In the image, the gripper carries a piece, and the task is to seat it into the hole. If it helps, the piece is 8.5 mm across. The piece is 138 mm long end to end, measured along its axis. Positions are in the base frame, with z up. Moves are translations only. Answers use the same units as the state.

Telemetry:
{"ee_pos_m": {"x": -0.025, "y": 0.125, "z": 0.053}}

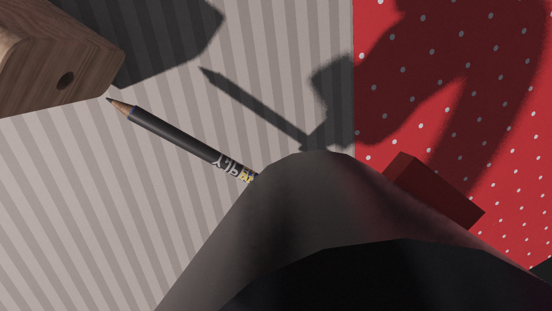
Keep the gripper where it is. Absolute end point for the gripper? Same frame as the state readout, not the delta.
{"x": -0.025, "y": 0.125, "z": 0.053}
